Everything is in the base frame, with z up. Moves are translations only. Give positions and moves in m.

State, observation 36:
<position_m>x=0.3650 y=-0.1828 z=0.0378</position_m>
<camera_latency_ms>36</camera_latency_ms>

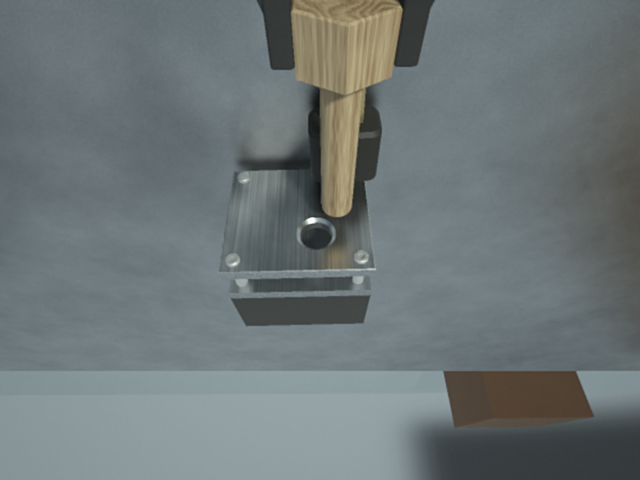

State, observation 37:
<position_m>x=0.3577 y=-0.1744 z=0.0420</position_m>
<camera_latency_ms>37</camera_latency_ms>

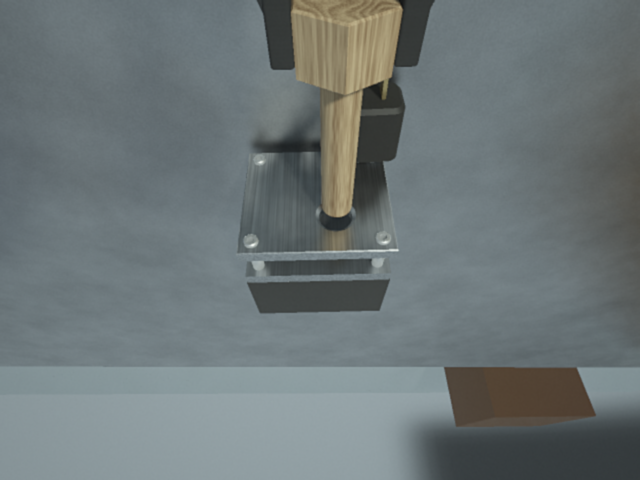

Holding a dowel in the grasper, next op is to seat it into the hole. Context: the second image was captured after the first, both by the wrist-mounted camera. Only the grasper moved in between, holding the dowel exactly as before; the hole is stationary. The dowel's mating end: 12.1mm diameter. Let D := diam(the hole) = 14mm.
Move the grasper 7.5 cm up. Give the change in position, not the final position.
x=0.0000 y=0.0000 z=0.0750
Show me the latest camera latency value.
37 ms
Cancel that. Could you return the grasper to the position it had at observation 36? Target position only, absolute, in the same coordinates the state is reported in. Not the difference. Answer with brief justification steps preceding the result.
Now at x=0.3577 y=-0.1744 z=0.0420
Move by x=0.0073 y=-0.0084 z=-0.0042
x: 0.3577 + 0.0073 = 0.3650
y: -0.1744 - 0.0084 = -0.1828
z: 0.0420 - 0.0042 = 0.0378
=> x=0.3650 y=-0.1828 z=0.0378
